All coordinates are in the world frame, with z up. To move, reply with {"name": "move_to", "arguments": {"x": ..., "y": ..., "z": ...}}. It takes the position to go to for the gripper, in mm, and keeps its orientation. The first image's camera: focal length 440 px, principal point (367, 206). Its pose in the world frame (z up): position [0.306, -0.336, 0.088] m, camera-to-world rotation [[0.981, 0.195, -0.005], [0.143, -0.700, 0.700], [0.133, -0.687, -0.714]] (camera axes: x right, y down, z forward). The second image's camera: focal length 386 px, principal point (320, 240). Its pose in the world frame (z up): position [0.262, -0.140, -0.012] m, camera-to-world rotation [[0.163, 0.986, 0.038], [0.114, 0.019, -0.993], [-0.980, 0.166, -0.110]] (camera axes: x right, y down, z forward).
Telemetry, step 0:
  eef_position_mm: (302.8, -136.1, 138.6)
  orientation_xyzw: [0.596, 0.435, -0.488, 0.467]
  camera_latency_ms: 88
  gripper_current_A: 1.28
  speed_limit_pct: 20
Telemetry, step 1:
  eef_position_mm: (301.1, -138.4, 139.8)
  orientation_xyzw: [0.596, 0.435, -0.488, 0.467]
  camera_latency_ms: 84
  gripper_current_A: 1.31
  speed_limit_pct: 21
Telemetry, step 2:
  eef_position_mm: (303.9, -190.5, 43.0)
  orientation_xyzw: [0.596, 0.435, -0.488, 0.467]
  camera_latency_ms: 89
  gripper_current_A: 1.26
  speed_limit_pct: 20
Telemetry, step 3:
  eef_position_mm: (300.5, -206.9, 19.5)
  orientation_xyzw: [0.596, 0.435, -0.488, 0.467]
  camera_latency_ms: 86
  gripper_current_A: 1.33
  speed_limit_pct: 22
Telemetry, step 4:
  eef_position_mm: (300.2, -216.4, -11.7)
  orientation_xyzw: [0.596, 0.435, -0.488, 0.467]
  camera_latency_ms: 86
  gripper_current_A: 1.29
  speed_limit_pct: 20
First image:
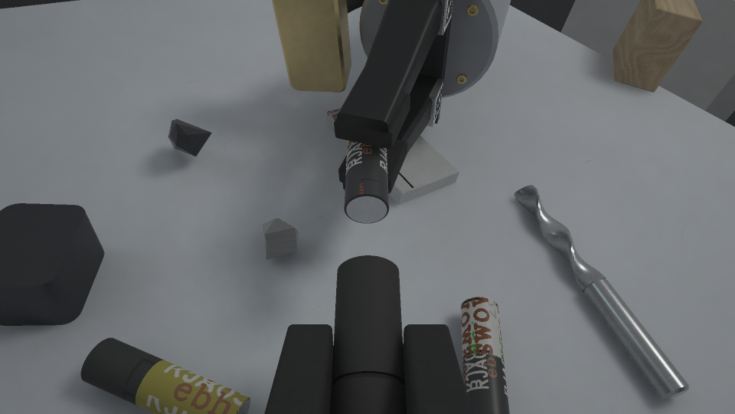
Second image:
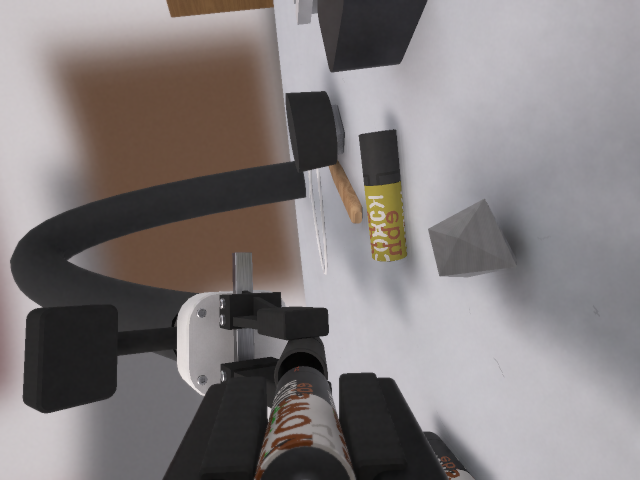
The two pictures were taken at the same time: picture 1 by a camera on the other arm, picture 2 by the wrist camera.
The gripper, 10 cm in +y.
{"name": "move_to", "arguments": {"x": 300.2, "y": -116.4, "z": -11.7}}
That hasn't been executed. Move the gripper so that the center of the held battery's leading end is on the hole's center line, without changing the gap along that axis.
{"name": "move_to", "arguments": {"x": 300.5, "y": -216.5, "z": -10.2}}
